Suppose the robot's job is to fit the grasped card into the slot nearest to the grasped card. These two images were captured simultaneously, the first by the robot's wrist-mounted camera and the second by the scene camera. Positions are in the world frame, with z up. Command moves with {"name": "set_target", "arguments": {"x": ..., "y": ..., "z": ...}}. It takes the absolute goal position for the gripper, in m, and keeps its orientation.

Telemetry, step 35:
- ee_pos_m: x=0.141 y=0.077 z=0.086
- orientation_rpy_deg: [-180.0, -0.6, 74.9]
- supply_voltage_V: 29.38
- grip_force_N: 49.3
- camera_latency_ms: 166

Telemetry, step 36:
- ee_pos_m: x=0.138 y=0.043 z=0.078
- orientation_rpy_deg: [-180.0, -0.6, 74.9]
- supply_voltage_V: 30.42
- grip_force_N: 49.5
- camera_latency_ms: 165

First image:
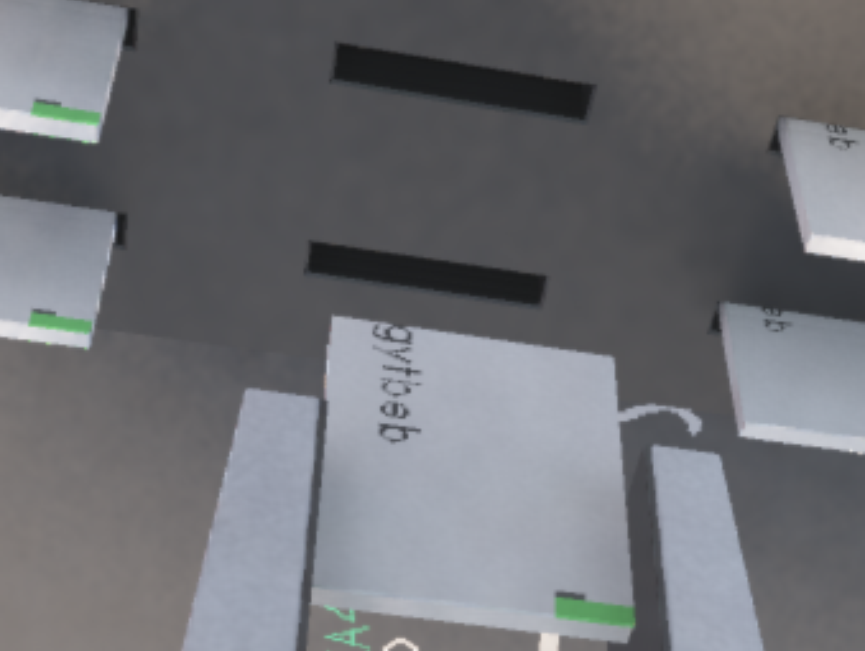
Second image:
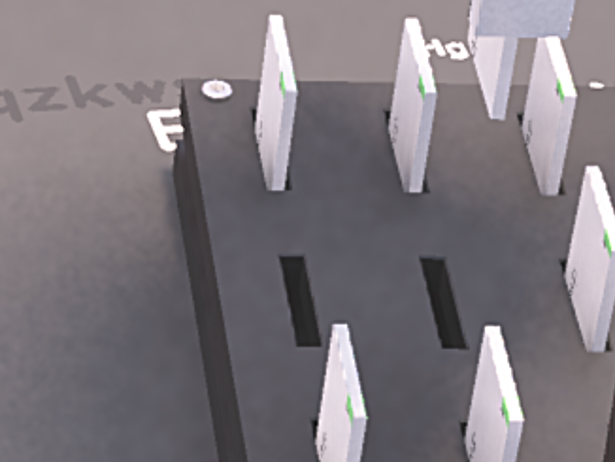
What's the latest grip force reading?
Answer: 49.5 N

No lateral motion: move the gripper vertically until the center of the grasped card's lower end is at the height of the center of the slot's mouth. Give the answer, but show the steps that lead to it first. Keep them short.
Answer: Now at x=0.138 y=0.043 z=0.078
Move by x=0.000 y=0.000 z=-0.043
x: 0.138 + 0.000 = 0.138
y: 0.043 + 0.000 = 0.043
z: 0.078 - 0.043 = 0.035
So: {"name": "set_target", "arguments": {"x": 0.138, "y": 0.043, "z": 0.035}}

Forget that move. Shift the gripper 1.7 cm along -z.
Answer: {"name": "set_target", "arguments": {"x": 0.138, "y": 0.043, "z": 0.061}}
